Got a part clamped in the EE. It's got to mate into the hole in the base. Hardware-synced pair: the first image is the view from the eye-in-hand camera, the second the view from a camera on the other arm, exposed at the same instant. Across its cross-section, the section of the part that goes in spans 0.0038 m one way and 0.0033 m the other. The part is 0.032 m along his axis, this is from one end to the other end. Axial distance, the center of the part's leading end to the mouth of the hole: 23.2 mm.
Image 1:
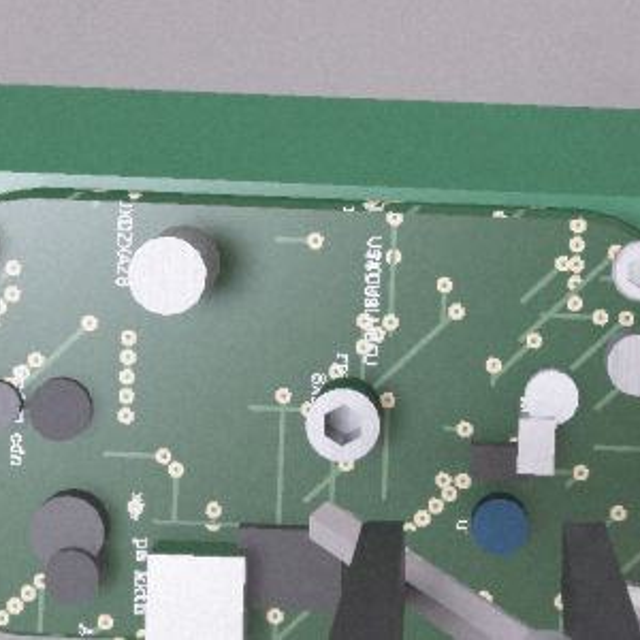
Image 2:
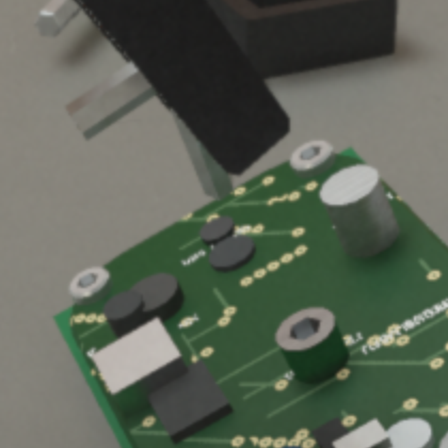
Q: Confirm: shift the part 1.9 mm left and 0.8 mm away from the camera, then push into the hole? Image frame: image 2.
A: Not yet. That move goes the wrong way. Swing the part's back end 35 degrees away from the camera, pivoting on its tip. Roll it 2 degrees clockwise, as seen from its back end. Move the part 1.9 mm right and 0.8 mm away from the camera. Then slide it straight in.

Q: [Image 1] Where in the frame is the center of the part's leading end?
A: (325,521)

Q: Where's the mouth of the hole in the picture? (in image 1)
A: (342,425)

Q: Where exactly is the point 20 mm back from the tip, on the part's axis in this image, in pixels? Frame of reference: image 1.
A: (460,611)

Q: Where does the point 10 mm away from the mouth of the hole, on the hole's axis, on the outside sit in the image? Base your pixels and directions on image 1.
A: (333,453)

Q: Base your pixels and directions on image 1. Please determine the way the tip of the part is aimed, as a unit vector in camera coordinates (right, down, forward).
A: [-0.57, -0.08, 0.82]

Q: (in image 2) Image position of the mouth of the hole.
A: (305,328)

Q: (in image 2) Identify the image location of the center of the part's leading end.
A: (219,185)

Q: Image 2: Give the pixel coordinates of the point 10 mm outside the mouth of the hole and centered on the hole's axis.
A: (275,264)

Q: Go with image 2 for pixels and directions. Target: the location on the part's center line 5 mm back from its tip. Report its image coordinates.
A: (212,167)

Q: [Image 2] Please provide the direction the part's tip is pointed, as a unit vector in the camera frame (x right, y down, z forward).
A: [0.22, 0.20, 0.95]

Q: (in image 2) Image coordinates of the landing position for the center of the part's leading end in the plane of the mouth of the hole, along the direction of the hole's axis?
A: (292,339)

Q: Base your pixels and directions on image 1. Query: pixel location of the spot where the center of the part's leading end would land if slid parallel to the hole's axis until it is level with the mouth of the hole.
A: (347,445)

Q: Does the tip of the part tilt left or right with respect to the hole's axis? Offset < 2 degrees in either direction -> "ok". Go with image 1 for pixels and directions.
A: left

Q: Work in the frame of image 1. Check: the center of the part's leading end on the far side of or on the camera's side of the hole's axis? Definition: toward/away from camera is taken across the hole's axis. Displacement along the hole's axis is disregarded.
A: far side

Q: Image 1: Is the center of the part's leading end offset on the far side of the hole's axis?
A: yes
